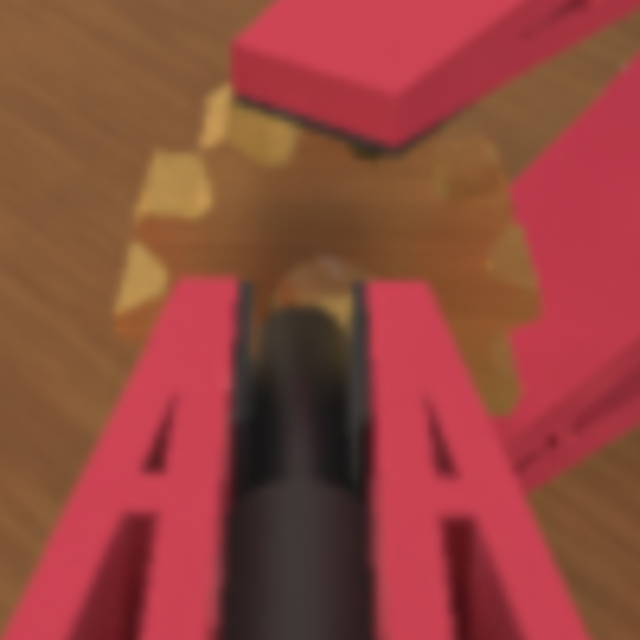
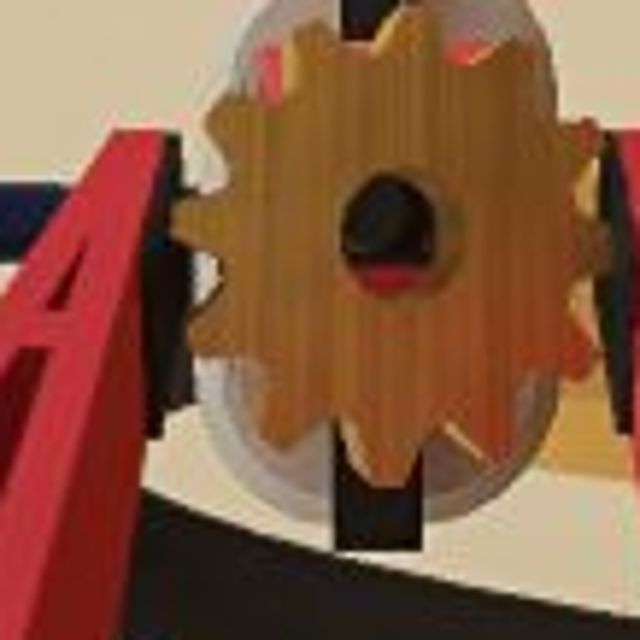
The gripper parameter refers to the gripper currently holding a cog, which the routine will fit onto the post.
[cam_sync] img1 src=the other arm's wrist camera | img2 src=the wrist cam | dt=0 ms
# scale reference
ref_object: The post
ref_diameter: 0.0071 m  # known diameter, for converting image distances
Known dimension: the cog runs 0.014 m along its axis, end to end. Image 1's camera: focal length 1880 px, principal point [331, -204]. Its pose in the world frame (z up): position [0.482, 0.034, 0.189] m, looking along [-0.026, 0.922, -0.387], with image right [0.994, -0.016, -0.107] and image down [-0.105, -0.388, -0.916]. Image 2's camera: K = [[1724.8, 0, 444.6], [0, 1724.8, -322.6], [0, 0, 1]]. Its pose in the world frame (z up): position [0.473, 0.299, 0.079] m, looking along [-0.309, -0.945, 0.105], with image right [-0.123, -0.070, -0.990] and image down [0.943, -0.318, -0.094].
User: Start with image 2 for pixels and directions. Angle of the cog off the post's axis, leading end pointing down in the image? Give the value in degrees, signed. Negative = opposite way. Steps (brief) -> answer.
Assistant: Leading end at [380, 235]
10 mm back along its center line: [397, 235]
If it were straight, that would be at [379, 235]
The difference has a component of 0.2 px up in the image
At about 14.08 px/mm, that's 0.2 / 14.08 = 0.0 mm
Its rear end leans asin(0.0 / 10) = 0° that way
Answer: 0

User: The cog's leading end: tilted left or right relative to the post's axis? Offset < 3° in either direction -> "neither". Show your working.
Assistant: Leading end at [380, 235]
10 mm back along its center line: [397, 235]
If it were straight, that would be at [379, 235]
The difference has a component of 18.7 px right
At about 13.4 px/mm, that's 18.7 / 13.4 = 1.4 mm
Its rear end leans asin(1.4 / 10) = 8° that way, so its leading end points left
Answer: Left

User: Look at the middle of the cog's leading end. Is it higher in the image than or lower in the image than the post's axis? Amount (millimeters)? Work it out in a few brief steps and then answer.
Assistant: Leading end at [380, 235], post at [368, 209]
Gap along the axis ≈ 5.0 mm
Pushed straight on, it lands at [381, 235]
Its miss has a component of 26.3 px down in the image
Scale that way ≈ 12.63 px/mm
Offset = 26.3 / 12.63 = 2.1 mm
Answer: Lower, 2.1 mm
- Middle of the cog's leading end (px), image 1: [328, 315]
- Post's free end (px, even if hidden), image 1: [301, 339]
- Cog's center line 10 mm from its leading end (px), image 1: [327, 263]
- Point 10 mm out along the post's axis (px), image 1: [302, 268]
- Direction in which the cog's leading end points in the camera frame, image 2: [-0.16, 0.31, 0.94]
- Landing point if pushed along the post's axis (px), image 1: [329, 352]
